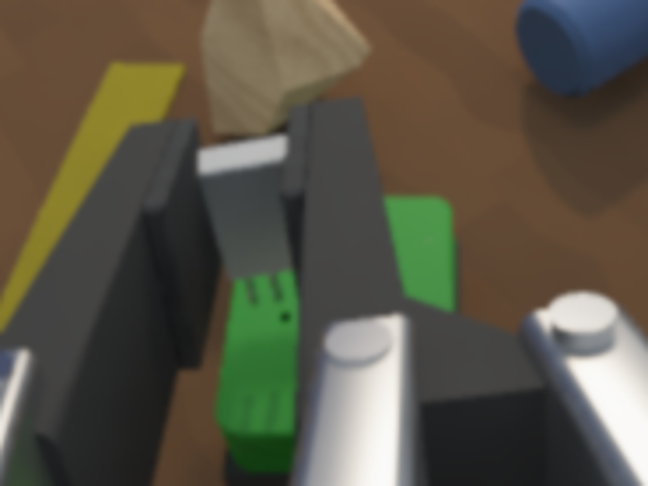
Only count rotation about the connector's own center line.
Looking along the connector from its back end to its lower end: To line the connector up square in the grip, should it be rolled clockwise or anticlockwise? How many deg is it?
clockwise, 5°
